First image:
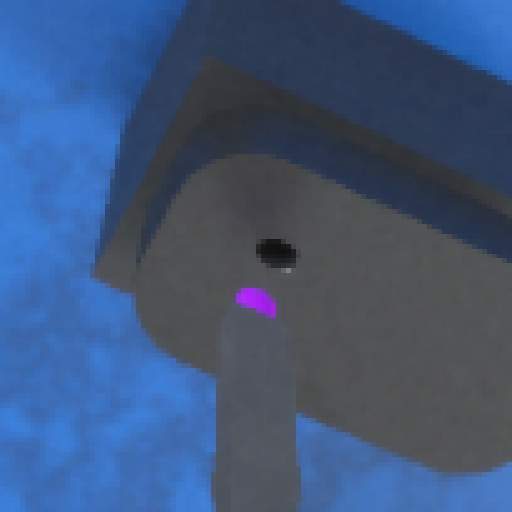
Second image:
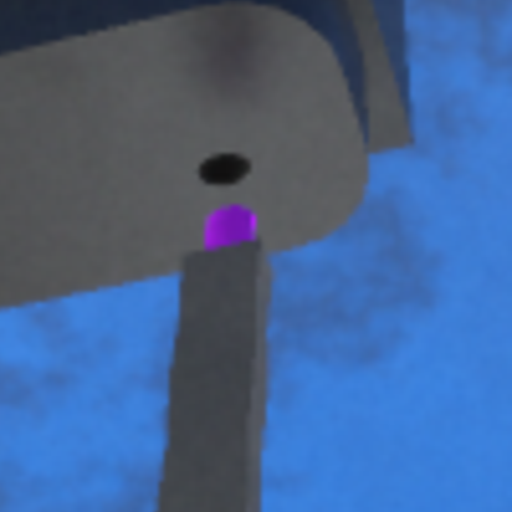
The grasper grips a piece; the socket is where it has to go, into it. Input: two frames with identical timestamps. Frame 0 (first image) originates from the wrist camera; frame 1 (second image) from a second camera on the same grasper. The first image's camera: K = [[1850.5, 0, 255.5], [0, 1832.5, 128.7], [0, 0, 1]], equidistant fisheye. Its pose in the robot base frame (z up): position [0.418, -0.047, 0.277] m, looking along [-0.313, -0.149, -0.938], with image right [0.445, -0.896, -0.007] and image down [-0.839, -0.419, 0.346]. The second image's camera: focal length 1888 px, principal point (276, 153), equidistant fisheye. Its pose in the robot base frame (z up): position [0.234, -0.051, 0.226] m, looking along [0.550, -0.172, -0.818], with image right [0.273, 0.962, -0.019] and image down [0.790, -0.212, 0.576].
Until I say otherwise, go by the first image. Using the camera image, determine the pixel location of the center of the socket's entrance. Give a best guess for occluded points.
(277, 254)
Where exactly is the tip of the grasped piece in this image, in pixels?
(256, 301)
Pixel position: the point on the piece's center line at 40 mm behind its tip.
(256, 481)
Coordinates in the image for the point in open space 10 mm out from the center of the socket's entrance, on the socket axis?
(277, 289)
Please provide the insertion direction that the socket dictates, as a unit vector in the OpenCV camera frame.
[0.01, -0.35, 0.94]
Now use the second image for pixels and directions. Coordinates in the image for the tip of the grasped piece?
(230, 218)
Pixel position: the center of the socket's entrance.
(224, 170)
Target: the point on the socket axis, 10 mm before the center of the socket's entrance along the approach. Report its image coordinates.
(220, 231)
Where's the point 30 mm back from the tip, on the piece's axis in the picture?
(214, 441)
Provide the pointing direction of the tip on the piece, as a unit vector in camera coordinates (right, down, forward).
[0.03, -0.58, 0.82]
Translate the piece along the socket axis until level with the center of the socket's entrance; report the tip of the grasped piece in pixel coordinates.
(235, 150)
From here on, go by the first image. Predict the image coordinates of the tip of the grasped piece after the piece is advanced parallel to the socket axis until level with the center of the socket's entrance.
(256, 262)
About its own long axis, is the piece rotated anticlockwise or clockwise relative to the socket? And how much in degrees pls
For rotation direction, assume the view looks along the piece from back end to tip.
Hard to tell from this view: somewhere between 12 degrees clockwise and 17 degrees anticlockwise. A closer look or another angle would help.
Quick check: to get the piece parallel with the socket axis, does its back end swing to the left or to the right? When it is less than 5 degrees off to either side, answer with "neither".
neither
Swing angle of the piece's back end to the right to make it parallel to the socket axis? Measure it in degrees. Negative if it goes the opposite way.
0
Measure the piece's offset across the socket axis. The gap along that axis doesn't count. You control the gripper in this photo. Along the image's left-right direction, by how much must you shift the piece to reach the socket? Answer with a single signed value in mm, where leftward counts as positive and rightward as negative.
-2.5 mm
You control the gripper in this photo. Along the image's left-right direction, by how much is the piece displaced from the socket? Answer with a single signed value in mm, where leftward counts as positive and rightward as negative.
+2.5 mm
